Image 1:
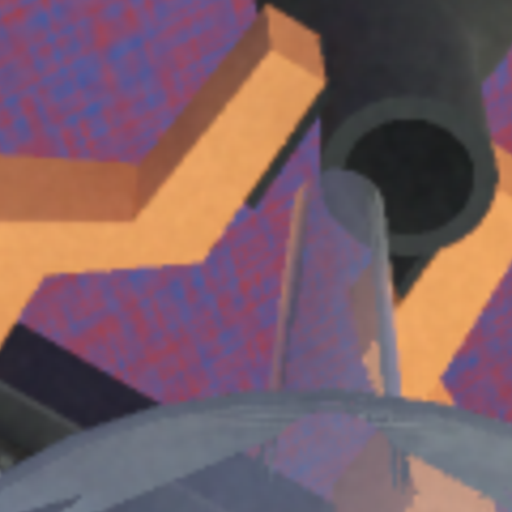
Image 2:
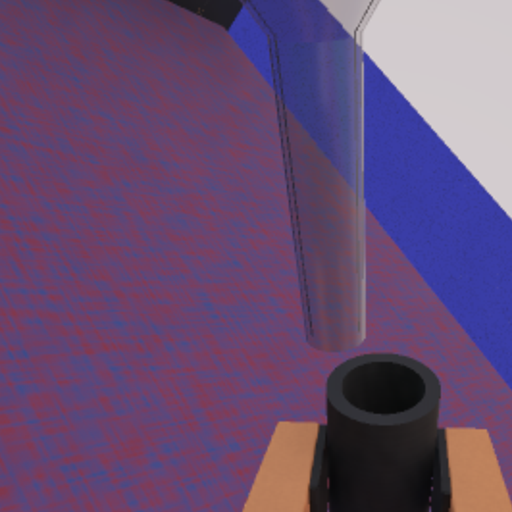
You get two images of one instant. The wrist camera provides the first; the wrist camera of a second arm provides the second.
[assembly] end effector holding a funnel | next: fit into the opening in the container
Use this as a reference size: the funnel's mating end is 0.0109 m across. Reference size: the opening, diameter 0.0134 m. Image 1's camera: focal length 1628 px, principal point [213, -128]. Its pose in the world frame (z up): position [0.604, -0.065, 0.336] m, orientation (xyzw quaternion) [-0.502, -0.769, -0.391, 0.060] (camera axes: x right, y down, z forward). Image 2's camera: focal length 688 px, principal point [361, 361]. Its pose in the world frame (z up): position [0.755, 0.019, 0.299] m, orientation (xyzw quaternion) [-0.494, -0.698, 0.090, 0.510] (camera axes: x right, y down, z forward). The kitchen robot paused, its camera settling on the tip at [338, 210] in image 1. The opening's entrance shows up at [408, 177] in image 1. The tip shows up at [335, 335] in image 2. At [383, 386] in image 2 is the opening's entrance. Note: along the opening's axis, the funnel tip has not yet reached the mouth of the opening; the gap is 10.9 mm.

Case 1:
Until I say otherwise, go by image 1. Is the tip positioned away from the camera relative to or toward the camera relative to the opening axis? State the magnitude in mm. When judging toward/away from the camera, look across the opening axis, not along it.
toward, 2.7 mm

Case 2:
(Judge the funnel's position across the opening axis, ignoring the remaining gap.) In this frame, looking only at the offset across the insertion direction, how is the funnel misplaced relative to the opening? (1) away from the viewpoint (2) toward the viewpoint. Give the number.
2

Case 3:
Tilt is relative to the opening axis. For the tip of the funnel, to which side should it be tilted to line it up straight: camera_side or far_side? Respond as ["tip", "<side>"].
["tip", "camera_side"]

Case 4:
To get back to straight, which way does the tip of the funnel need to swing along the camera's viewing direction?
Toward the camera
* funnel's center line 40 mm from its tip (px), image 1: [333, 463]
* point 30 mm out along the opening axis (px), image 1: [425, 349]
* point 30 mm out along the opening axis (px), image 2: [389, 209]
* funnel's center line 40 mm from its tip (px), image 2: [315, 38]
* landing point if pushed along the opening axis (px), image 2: [336, 393]
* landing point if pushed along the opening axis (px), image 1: [337, 156]

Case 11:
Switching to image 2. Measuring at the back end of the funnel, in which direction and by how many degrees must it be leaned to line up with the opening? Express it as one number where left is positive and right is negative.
-2°

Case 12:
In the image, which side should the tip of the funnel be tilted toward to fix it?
Left
